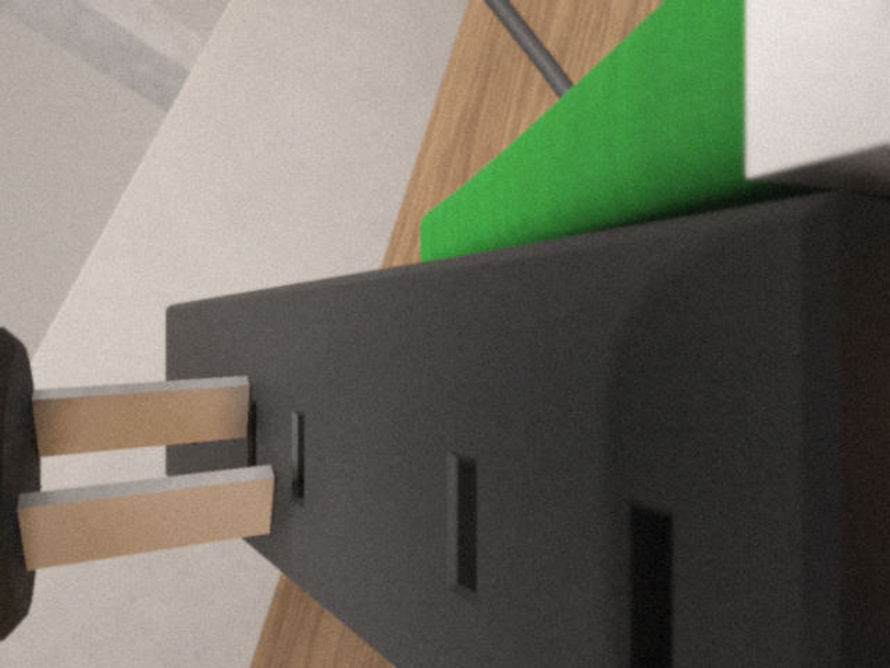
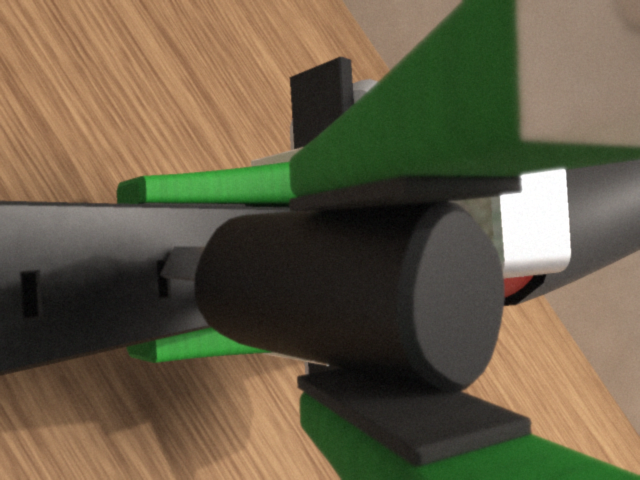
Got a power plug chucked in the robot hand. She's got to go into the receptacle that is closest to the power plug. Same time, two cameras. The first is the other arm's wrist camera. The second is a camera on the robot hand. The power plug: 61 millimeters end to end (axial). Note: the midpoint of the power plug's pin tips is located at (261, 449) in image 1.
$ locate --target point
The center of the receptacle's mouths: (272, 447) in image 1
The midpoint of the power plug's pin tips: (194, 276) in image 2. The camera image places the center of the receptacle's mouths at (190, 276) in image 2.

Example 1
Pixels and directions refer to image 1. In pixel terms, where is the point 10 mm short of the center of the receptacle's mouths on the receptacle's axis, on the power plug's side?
(156, 458)

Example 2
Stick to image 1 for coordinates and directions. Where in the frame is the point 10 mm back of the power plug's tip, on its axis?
(141, 462)

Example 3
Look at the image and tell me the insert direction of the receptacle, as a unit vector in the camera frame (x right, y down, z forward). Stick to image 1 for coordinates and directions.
[0.84, 0.00, 0.54]

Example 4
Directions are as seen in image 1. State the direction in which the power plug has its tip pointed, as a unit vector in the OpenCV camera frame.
[0.91, -0.04, 0.41]

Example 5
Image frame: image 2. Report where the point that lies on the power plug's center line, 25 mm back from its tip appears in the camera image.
(273, 283)

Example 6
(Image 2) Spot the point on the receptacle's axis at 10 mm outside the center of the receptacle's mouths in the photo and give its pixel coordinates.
(223, 276)

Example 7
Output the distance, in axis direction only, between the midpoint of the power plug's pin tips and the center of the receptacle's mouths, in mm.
1.1

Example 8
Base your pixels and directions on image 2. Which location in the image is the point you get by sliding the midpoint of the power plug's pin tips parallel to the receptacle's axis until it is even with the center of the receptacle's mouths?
(190, 276)

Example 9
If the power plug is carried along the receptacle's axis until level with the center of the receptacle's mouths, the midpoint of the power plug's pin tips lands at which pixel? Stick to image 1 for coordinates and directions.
(273, 448)

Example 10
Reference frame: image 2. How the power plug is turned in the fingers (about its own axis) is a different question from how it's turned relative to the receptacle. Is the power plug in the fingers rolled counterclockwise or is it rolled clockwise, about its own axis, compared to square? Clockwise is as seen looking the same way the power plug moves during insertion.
clockwise

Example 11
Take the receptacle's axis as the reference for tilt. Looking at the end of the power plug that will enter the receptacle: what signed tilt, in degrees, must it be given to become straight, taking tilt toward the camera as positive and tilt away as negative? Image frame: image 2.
8°

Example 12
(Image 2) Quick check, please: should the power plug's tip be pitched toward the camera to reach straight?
Yes

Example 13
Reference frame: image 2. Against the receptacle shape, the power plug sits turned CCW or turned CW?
CW

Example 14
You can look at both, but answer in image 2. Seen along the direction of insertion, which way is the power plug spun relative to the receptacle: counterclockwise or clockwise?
It's spun clockwise.

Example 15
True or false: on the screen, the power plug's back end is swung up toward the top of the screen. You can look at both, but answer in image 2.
False

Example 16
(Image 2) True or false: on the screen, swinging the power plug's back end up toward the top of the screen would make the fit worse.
False

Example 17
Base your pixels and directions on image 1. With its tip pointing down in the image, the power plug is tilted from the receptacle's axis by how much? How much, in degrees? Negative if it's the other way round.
-1
